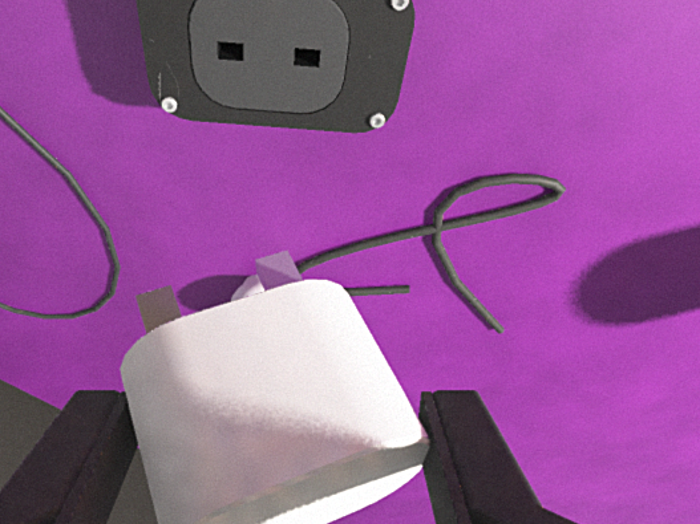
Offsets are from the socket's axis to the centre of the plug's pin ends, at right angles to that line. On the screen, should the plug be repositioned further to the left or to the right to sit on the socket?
It should be repositioned further to the right.

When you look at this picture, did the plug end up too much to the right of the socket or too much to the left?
left

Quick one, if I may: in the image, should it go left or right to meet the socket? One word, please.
right

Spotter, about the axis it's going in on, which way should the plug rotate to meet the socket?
Clockwise

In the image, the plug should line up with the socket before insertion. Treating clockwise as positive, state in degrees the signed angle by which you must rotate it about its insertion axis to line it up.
+5°

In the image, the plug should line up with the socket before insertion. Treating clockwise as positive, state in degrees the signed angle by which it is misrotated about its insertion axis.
-5°

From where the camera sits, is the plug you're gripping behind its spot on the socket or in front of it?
In front

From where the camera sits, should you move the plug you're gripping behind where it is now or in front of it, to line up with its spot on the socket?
Behind

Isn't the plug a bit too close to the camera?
Yes

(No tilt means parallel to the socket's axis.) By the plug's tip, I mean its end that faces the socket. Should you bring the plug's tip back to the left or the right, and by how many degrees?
The right, 23°

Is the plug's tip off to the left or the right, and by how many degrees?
The left, 23°
